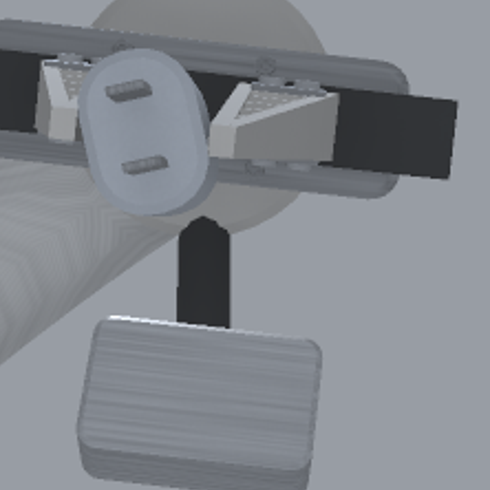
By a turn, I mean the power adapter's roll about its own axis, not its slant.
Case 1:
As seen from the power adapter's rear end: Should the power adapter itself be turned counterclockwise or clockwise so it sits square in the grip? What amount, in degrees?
Counterclockwise, 19°
